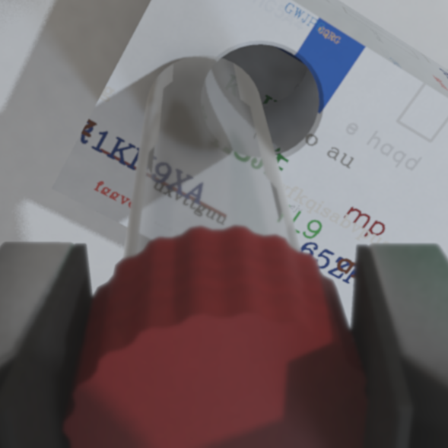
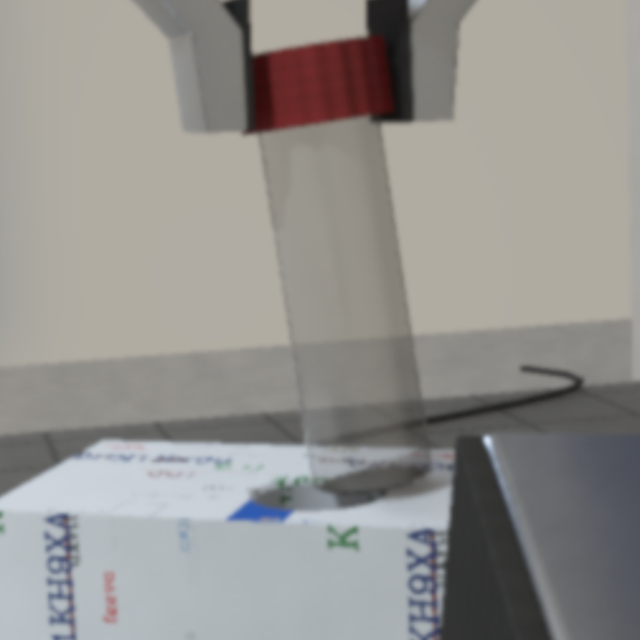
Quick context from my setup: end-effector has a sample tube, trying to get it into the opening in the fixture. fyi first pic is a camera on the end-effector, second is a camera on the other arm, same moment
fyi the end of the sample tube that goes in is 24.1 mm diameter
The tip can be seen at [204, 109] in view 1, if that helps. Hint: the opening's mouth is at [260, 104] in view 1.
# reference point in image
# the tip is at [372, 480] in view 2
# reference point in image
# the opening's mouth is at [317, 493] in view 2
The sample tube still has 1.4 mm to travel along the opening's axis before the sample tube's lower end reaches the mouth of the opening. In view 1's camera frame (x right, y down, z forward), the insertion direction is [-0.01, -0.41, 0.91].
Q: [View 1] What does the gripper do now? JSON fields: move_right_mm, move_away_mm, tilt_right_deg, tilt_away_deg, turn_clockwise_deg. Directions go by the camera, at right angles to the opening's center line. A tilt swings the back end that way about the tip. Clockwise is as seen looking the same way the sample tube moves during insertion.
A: {"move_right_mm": 11.5, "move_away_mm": -2.5, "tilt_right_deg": -6, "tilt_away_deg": -2, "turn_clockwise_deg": 0}
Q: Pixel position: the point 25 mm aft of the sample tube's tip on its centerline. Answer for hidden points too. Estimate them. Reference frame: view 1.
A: [207, 160]
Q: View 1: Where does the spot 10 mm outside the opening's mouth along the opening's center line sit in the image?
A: [259, 120]
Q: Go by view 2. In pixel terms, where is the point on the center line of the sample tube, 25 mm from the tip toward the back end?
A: [354, 357]
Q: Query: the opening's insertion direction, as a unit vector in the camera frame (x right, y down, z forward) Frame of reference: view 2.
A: [0.05, 0.99, 0.11]
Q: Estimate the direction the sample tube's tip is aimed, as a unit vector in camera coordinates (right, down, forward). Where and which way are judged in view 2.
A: [0.16, 0.98, 0.08]
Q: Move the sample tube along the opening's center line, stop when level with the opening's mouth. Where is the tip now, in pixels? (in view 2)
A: [373, 486]
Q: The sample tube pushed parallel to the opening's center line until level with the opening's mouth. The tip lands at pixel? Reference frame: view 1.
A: [204, 107]
